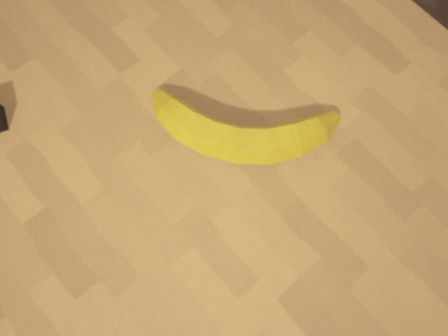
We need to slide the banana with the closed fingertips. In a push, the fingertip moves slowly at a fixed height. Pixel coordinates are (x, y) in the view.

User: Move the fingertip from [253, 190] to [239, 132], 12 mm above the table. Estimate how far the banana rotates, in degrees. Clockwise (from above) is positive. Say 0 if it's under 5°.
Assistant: 0
